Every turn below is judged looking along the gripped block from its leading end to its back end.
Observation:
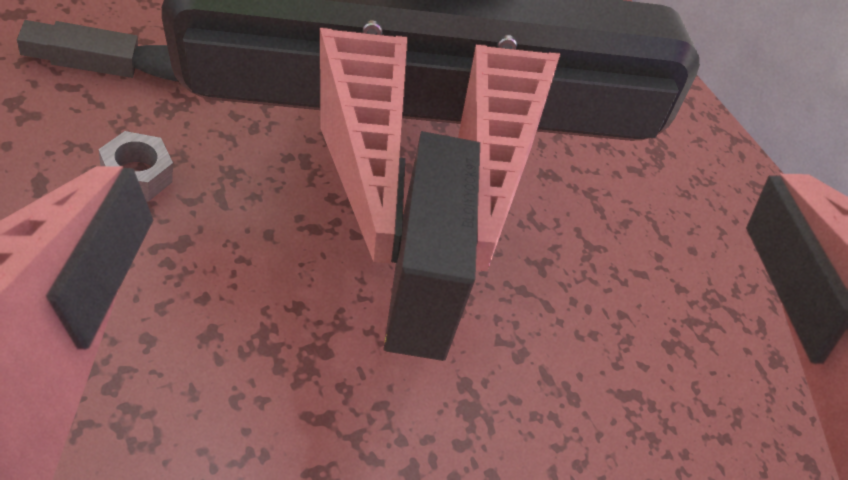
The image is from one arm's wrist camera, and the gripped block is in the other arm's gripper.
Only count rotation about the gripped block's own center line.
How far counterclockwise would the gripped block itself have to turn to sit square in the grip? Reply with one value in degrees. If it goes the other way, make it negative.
+3
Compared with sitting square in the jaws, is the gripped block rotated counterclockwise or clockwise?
clockwise
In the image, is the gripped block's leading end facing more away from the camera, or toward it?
toward
